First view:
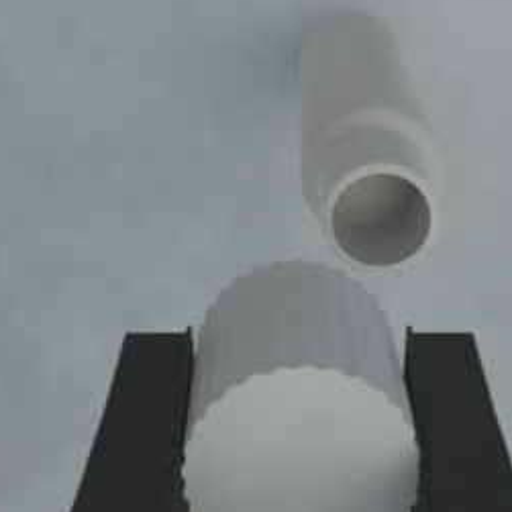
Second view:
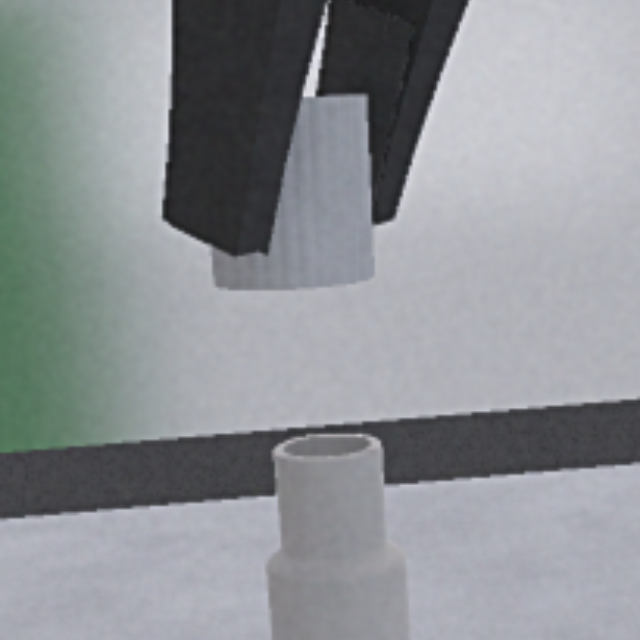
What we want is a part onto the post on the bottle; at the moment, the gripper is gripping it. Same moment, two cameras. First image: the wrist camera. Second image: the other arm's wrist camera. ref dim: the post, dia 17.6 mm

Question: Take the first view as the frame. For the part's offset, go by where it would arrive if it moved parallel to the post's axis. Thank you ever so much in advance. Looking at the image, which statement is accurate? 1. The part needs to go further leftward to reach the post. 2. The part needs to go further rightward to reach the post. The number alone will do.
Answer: 2
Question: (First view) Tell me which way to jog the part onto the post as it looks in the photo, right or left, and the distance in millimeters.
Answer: Right, 13 millimeters
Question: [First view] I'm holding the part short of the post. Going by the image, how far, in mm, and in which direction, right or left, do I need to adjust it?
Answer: 13 mm, right
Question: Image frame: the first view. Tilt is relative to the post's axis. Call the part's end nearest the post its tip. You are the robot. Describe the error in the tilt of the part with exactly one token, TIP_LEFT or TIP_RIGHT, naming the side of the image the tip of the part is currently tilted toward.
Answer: TIP_LEFT
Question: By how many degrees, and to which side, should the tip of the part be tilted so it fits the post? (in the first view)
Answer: 2° to the right
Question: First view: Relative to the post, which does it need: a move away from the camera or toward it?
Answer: toward
